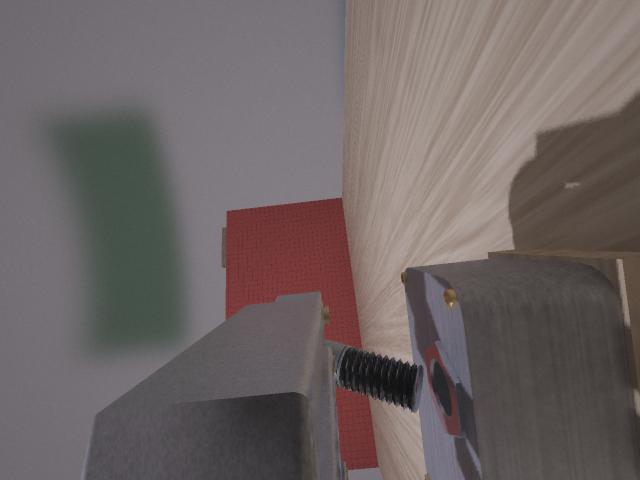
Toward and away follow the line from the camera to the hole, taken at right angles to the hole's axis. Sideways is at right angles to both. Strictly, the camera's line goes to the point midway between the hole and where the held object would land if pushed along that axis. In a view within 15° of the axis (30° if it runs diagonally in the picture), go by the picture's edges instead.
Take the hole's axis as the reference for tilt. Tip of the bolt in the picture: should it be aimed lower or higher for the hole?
higher
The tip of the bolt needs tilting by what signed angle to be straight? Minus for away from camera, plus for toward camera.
-19°
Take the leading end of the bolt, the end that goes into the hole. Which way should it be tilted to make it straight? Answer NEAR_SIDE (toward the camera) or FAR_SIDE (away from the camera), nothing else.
FAR_SIDE
